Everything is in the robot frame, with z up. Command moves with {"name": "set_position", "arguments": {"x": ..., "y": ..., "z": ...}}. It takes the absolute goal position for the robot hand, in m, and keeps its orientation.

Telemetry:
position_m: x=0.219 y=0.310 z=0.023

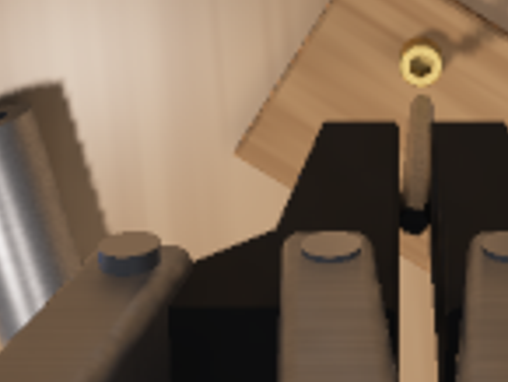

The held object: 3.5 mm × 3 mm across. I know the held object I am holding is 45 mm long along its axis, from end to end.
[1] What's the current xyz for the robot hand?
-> x=0.219 y=0.310 z=0.023
